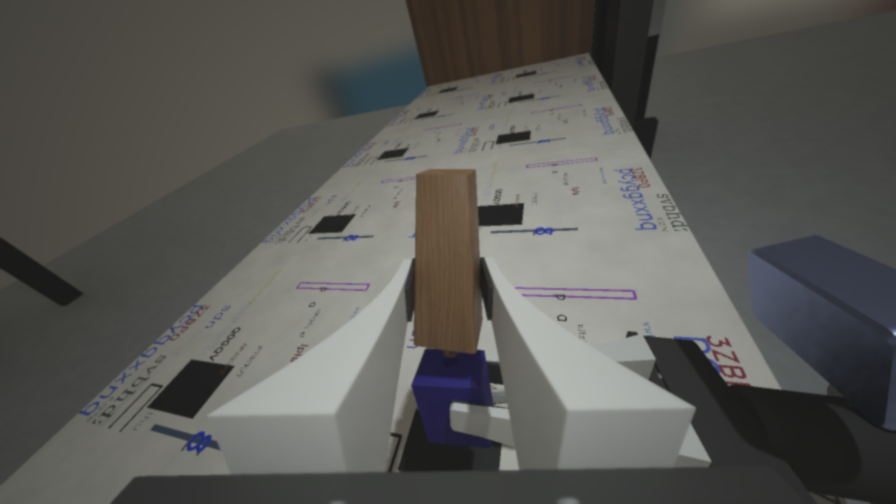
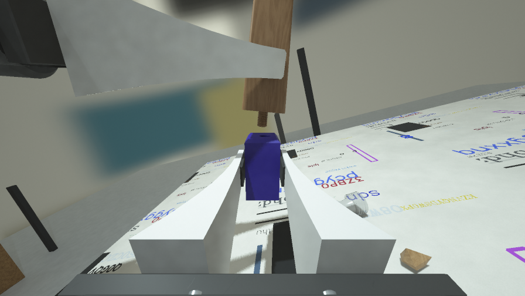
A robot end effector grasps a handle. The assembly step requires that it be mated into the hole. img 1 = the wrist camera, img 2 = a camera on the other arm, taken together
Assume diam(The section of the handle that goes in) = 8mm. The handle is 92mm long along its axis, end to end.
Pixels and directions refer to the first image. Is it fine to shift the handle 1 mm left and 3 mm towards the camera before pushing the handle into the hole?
Not yet. That move goes the wrong way. Swing the handle's tail end 10 degrees left, pivoting on its tip. Move the handle 1 mm left and 3 mm away from the camera. Then guide it straight in.
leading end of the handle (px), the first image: (450, 352)
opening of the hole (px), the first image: (450, 361)
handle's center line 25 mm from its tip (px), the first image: (449, 311)
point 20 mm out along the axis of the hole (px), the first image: (443, 332)
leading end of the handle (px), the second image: (261, 125)
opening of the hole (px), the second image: (264, 135)
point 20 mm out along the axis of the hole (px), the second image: (264, 110)
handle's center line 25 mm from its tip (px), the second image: (264, 93)
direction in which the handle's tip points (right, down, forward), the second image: [-0.09, 0.92, 0.37]
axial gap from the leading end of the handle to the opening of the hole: 8 mm
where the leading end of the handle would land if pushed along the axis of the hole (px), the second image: (261, 136)
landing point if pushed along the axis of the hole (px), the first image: (453, 364)

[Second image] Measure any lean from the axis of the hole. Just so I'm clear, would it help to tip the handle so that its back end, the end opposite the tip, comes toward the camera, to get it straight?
No

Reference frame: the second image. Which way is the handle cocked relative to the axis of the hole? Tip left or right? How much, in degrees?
5 degrees left

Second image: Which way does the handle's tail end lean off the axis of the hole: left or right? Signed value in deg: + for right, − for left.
5
